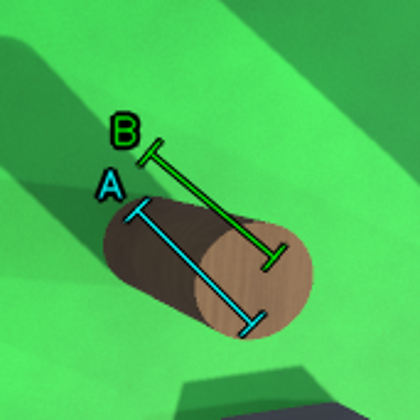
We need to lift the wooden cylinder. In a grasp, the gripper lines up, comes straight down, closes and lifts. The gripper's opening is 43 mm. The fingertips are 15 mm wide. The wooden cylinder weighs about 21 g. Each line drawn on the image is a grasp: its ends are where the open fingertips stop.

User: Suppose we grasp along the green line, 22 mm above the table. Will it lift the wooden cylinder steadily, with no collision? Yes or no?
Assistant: Yes
